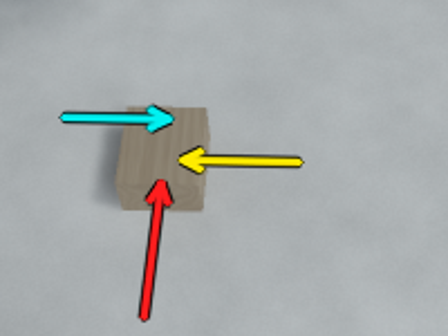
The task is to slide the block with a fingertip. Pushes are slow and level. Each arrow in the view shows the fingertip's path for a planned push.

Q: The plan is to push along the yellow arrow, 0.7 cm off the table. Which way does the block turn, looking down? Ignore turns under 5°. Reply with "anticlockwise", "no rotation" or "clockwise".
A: no rotation
